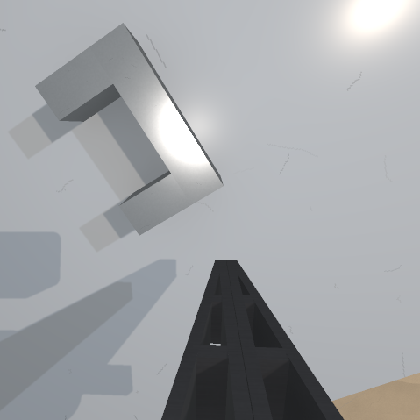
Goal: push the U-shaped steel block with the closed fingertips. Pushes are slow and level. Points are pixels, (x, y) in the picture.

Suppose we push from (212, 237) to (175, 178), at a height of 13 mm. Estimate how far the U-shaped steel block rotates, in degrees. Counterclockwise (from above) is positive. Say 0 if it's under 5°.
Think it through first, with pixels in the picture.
In the picture, it goes mostly up.
The center of mass is at (146, 131).
The push's line passes through the center of mass.
Pushing up, through the center of mass, slides it with almost no turn.
Answer: 0
